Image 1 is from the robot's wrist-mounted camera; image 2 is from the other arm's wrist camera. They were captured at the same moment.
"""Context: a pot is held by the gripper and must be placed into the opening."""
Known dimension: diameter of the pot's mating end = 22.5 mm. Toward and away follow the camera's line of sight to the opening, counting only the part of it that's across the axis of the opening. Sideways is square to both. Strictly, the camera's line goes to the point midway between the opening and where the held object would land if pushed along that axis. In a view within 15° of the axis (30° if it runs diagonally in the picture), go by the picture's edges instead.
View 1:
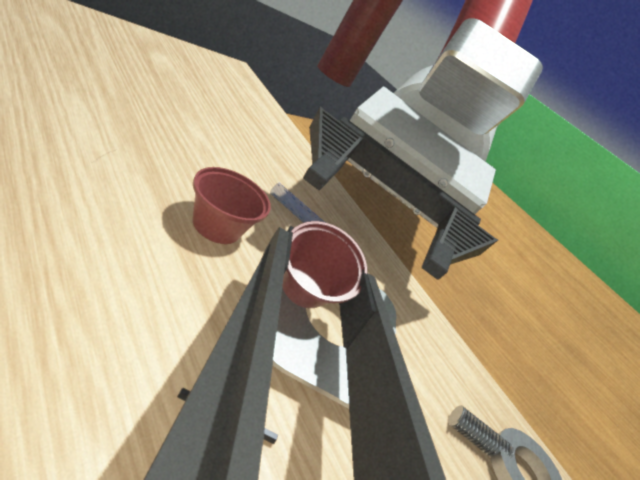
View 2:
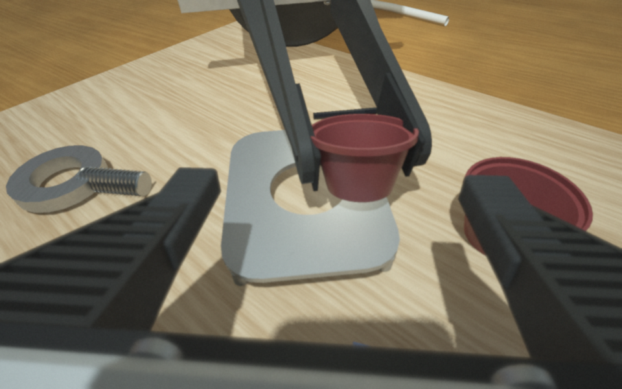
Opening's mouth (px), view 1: [335, 317]
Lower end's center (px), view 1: [306, 283]
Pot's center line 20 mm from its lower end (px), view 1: [326, 259]
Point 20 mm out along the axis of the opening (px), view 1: [362, 286]
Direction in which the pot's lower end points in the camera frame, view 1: [-0.41, 0.53, 0.75]
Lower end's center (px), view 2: [359, 186]
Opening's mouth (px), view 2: [308, 185]
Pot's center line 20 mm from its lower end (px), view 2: [361, 130]
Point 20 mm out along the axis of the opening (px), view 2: [306, 141]
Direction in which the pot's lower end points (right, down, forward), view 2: [0.04, 0.88, 0.48]
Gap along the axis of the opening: 3.3 mm
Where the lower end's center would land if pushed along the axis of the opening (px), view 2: [358, 192]
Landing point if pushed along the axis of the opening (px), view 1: [302, 288]

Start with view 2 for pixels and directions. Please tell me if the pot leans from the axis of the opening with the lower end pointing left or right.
Right

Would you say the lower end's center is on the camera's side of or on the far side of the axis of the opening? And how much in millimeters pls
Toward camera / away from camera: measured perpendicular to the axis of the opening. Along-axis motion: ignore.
Camera's side, 2.4 mm

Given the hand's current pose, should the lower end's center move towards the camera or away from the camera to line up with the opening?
Away

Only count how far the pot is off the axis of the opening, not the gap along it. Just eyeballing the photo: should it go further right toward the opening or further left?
It should go further left.

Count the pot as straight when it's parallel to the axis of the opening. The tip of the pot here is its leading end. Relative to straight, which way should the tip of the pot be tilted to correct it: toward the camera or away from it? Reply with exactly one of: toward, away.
away

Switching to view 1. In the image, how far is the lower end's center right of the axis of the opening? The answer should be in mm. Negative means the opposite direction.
-18.3
